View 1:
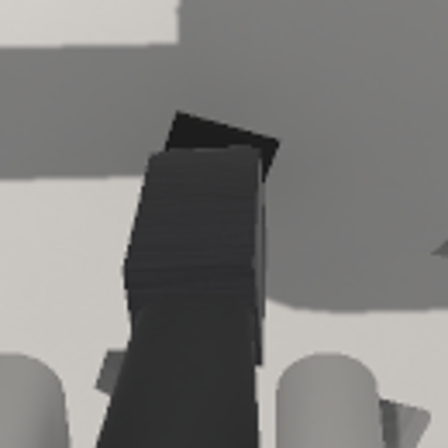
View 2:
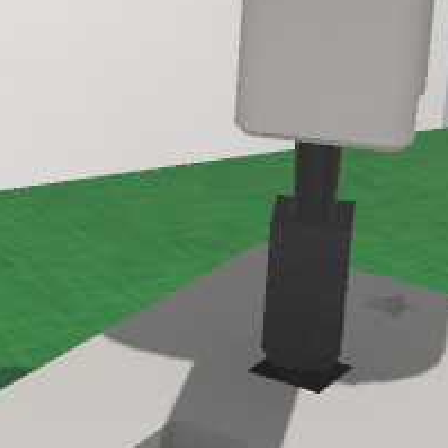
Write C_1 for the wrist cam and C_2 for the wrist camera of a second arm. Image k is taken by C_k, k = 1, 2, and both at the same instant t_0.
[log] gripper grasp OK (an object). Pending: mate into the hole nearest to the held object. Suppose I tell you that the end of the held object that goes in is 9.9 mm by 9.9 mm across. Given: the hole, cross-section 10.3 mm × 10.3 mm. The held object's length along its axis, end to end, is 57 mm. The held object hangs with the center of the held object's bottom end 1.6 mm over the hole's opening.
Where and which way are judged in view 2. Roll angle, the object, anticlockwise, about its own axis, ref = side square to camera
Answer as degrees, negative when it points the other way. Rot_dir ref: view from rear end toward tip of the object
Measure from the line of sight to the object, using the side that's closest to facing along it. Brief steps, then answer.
Across its tip, its midline runs from (275, 354) to (328, 360)
Square to the camera, that would run from (275, 355) to (328, 359)
So it's rolled about 2° clockwise
So: -2
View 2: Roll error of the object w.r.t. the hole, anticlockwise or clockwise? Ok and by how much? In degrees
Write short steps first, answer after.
Across its tip, its midline runs from (275, 354) to (328, 360)
Matched to the hole, that would run from (278, 350) to (325, 364)
So it's rolled about 23° anticlockwise
So: 23° anticlockwise
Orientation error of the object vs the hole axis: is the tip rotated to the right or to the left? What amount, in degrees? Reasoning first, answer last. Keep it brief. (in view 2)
Tip at (301, 357)
20 mm back along its center line: (313, 211)
If it were straight, that would be at (316, 210)
The difference has a component of 2.9 px to the left
At about 8.09 px/mm, that's 2.9 / 8.09 = 0.4 mm
Its rear end leans asin(0.4 / 20) = 1° that way, so its tip points to the right
So: 1° right
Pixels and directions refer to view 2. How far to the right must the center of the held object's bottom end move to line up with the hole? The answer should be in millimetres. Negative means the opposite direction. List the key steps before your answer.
Tip at (301, 357), hole at (300, 368)
Gap along the axis ≈ 1.6 mm
Pushed straight in, it lands at (300, 369)
Its miss has a component of 0.0 px to the left
Scale that way ≈ 7.82 px/mm
Offset = 0.0 / 7.82 = 0.0 mm
So: 0.0
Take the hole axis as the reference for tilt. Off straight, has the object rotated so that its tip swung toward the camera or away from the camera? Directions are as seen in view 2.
Away from the camera
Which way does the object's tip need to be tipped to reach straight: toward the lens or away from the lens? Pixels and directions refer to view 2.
Toward the lens, by 2°.
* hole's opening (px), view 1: (212, 169)
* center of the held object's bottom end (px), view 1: (212, 179)
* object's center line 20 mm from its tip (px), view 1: (194, 319)
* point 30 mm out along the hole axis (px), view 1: (200, 404)
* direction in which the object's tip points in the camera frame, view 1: [0.00, -0.41, 0.91]
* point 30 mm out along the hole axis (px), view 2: (323, 145)
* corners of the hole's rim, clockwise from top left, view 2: (246, 371), (283, 345), (354, 366), (318, 393)
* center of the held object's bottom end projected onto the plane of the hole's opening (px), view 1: (212, 169)
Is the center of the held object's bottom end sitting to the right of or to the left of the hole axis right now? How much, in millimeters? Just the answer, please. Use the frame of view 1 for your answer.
0.0 mm
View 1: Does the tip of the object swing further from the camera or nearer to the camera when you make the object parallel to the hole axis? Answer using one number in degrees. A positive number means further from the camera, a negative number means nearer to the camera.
-1
